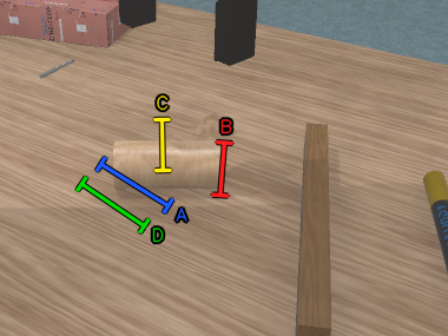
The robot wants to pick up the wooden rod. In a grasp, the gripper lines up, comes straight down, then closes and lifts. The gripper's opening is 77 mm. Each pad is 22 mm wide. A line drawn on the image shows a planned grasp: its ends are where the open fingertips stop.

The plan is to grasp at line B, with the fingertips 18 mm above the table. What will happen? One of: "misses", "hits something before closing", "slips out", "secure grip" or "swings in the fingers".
secure grip
